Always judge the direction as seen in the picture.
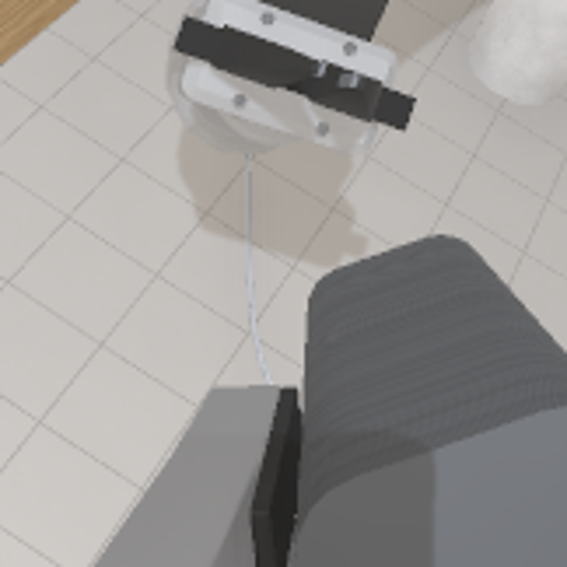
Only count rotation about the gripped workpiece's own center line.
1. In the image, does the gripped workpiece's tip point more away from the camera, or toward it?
Away
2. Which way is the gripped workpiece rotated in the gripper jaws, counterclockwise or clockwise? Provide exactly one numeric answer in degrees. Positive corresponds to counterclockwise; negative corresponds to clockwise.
16.1
